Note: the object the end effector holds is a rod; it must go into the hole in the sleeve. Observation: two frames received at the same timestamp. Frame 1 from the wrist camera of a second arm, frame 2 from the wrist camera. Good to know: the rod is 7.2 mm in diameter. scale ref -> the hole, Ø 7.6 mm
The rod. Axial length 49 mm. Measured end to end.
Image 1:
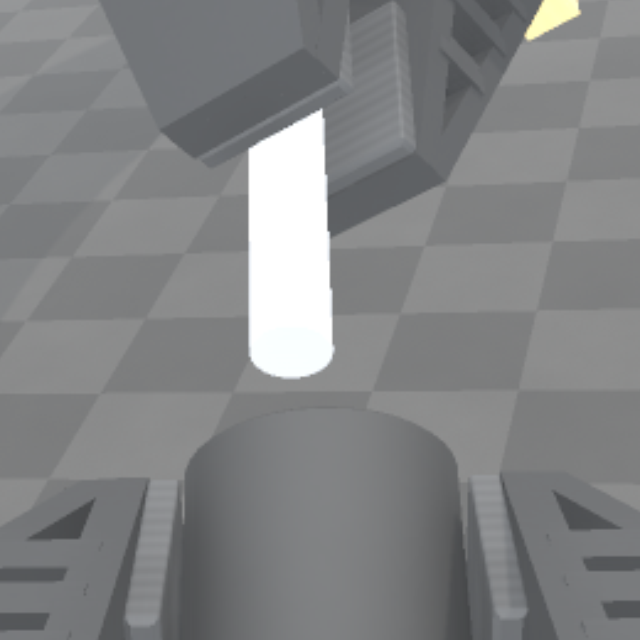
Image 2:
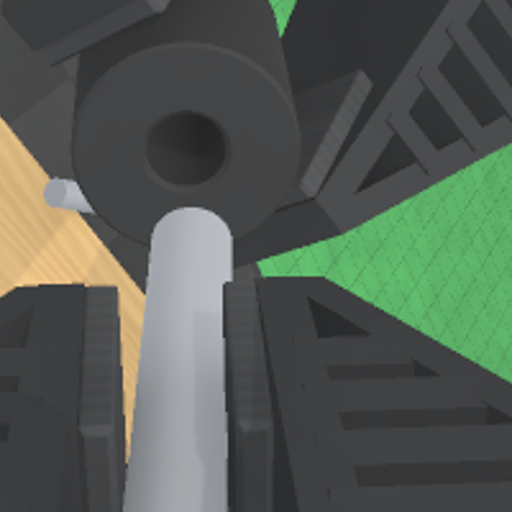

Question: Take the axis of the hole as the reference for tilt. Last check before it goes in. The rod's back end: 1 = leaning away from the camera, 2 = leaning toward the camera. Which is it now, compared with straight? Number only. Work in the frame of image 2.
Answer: 1
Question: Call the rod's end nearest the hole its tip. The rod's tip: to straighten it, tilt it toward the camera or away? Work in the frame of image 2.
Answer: Away, by 3°.
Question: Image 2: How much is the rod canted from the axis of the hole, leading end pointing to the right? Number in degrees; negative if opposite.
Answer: +4
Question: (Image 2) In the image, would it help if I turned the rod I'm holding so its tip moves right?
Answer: No
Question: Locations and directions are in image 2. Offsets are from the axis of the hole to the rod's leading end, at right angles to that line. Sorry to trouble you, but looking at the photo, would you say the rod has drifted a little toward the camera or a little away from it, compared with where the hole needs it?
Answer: away
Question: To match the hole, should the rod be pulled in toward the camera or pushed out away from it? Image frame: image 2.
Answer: Pulled in
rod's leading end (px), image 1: (291, 352)
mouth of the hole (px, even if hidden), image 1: (321, 475)
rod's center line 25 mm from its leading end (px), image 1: (286, 145)
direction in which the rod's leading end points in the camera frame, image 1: [0.05, 0.83, -0.56]
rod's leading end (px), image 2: (191, 242)
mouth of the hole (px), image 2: (186, 152)
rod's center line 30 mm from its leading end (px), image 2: (178, 455)
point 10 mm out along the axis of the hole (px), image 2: (189, 200)
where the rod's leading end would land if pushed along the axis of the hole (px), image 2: (187, 177)
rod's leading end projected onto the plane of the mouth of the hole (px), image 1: (294, 485)
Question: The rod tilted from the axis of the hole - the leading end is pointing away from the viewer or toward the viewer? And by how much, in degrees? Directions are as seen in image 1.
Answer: toward, 4°
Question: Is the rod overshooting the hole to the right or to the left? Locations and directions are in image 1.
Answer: left
